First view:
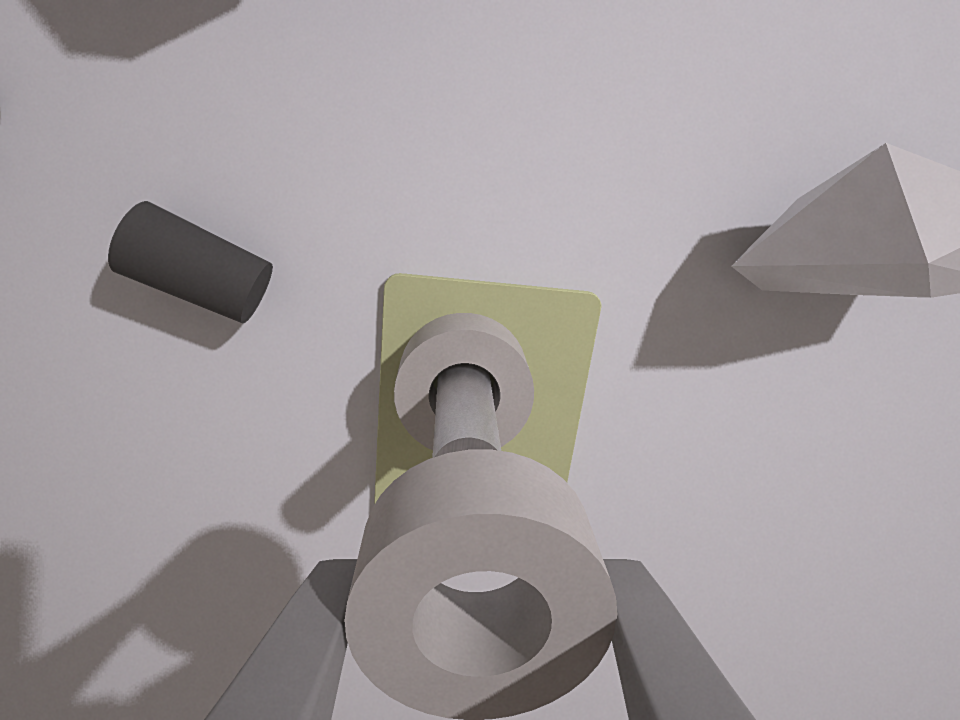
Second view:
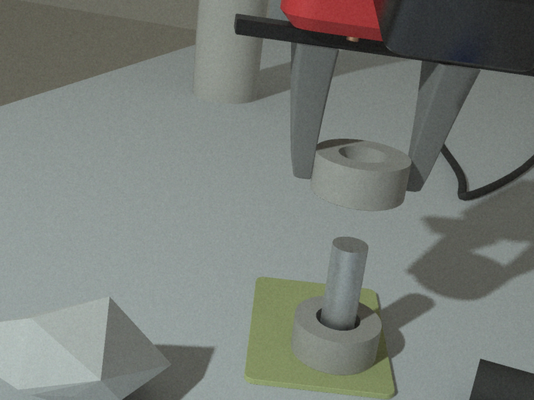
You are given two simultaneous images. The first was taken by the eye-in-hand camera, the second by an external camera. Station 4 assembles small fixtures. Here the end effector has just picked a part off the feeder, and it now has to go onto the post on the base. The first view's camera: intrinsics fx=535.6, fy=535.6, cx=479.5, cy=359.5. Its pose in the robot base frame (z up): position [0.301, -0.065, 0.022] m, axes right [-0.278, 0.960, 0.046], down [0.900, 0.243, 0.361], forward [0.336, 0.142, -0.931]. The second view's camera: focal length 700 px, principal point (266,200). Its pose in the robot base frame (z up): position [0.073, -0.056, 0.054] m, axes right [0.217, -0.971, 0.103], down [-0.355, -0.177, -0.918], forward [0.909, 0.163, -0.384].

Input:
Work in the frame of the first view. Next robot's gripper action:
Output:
It's lined up and straight, so slide it straight on.

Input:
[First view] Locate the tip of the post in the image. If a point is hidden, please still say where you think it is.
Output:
(468,469)

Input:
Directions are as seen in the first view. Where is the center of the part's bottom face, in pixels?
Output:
(477,547)

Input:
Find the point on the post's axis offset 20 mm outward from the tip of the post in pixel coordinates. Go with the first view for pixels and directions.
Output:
(470,525)

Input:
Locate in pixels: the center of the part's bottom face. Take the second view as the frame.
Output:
(356,191)

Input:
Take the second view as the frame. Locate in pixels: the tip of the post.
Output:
(350,244)

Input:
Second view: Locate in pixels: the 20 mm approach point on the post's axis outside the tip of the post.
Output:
(357,204)

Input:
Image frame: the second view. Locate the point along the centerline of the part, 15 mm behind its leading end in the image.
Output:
(362,160)

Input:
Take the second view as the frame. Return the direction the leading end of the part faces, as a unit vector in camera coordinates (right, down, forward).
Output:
[-0.10, 0.92, 0.38]

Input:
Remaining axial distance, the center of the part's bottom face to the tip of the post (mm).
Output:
26 mm

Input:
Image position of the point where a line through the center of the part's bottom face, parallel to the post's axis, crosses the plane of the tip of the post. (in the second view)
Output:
(348,244)

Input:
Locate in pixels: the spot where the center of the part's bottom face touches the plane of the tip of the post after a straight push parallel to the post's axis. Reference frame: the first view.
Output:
(472,469)

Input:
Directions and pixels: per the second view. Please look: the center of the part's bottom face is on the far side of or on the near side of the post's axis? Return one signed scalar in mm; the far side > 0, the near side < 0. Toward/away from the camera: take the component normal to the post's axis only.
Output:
0
